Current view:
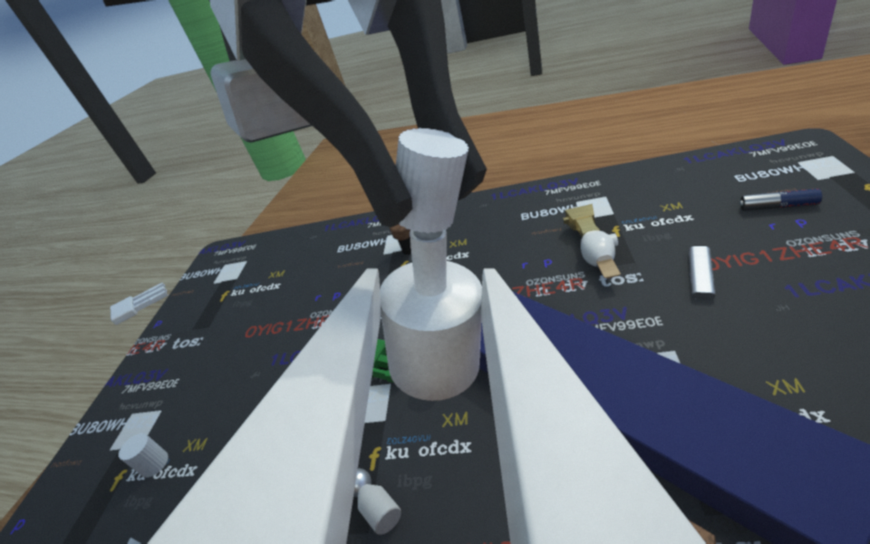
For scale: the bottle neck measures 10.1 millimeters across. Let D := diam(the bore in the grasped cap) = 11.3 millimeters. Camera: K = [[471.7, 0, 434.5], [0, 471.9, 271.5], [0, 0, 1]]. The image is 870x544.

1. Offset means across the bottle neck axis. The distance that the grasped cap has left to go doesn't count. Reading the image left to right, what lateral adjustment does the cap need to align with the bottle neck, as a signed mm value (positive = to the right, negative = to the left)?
+1.4 mm
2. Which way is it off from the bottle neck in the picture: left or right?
Left
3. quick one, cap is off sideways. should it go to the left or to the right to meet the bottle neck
to the right
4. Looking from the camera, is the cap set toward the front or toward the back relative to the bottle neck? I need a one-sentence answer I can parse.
It is set toward the front.
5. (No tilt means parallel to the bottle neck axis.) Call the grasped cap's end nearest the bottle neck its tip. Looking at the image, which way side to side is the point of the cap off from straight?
Left
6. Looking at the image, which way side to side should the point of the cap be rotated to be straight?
Right
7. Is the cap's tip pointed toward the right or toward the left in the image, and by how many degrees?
Toward the left, 11°
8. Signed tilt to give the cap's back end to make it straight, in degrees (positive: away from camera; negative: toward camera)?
-3°
